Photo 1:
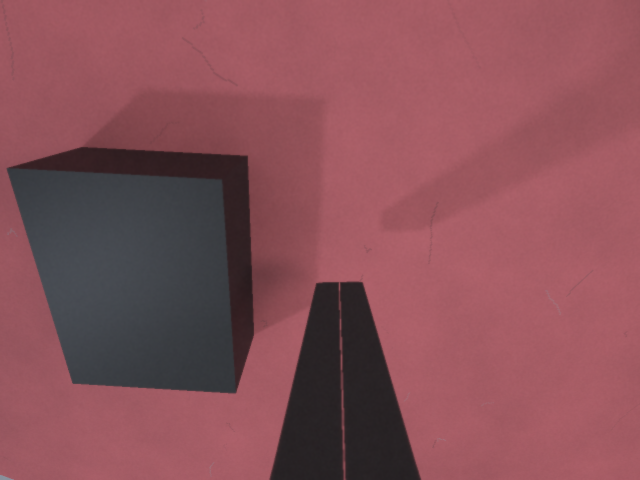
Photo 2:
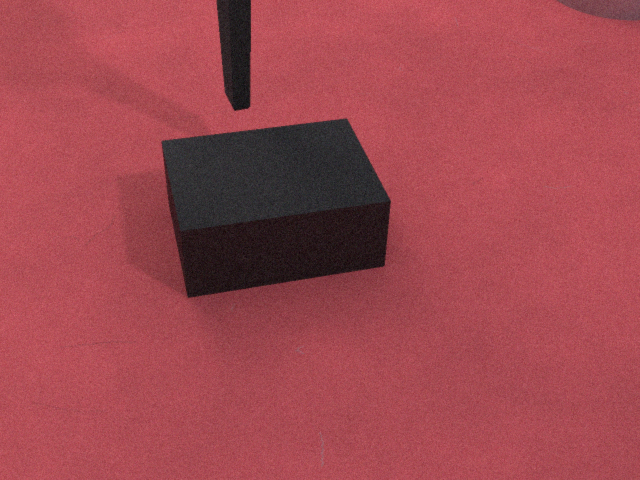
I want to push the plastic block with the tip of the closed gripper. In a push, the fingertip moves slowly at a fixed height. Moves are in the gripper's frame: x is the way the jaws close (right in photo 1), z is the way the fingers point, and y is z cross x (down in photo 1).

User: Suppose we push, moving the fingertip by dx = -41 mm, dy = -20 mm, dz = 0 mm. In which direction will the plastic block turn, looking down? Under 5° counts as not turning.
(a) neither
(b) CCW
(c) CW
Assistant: b

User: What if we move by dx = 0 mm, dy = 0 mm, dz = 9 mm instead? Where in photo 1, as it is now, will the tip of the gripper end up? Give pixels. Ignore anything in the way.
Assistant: (339, 273)

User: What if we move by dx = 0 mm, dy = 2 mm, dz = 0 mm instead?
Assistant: (339, 296)
